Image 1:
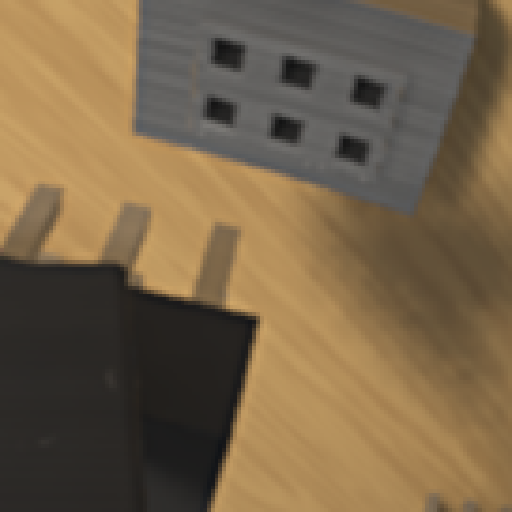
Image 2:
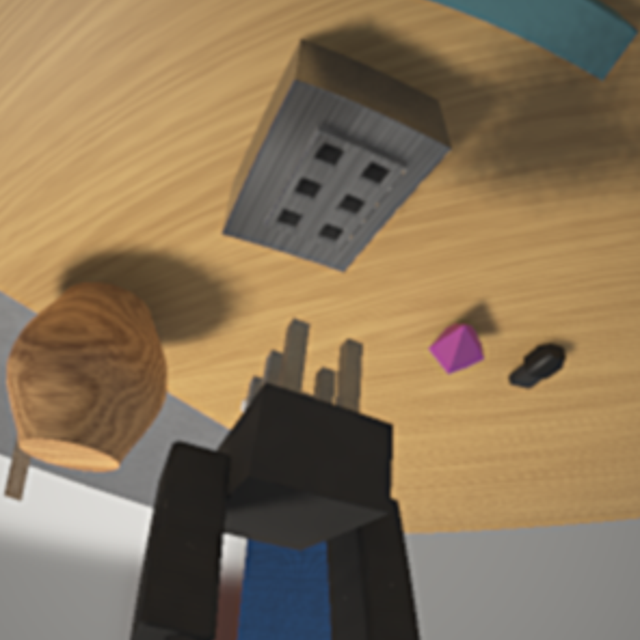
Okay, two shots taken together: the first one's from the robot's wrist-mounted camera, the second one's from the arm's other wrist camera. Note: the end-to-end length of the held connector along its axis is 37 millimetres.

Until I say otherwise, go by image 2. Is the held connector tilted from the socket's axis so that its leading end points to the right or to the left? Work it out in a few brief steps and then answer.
Leading end at (301, 364)
30 mm back along its center line: (285, 490)
If it were straight, that would be at (291, 496)
The difference has a component of 6.6 px to the left
At about 5.06 px/mm, that's 6.6 / 5.06 = 1.3 mm
Its back end leans asin(1.3 / 30) = 2° that way, so its leading end points to the right
Final answer: Right
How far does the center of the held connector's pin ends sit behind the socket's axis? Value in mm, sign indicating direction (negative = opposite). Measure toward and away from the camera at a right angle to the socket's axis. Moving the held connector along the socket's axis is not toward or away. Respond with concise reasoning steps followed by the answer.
Image 2: leading end at (301, 364), socket at (330, 198)
Image 1: leading end at (133, 249), socket at (290, 104)
Let g be the gap along the axis, d the offset away from image 2's camera, and s the offset to the right in image 2
s ≈ -4.6 mm
In image 2 it looks 36.7 mm out along the axis: 0.67 g + 0.75 d + 0.02 s = 36.7
In image 1 it looks -12.9 mm across the axis (right is positive): -0.86 d + 0.5 s = -12.9
Solving: g = 41.1 mm, d = 12.3 mm
Final answer: 12.3
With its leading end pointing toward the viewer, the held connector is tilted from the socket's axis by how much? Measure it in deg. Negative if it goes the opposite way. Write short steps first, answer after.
Leading end at (301, 364)
30 mm back along its center line: (285, 490)
If it were straight, that would be at (291, 496)
The difference has a component of 4.0 px toward the viewer
At about 1.15 px/mm, that's 4.0 / 1.15 = 3.5 mm
Its back end leans asin(3.5 / 30) = 7° that way, so its leading end points away from the viewer
Final answer: -7
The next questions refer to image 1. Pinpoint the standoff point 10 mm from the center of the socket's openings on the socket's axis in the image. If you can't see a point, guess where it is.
(278, 138)
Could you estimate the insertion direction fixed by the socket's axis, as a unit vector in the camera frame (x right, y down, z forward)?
[0.41, -0.72, 0.56]
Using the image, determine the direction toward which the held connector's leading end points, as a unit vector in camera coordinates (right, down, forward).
[0.32, -0.69, 0.65]
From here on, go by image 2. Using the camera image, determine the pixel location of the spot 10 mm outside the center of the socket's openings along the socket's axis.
(329, 225)
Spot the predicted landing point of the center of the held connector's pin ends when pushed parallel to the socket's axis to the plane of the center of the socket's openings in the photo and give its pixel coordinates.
(311, 230)
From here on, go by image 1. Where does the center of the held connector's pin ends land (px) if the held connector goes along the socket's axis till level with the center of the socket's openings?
(216, 87)
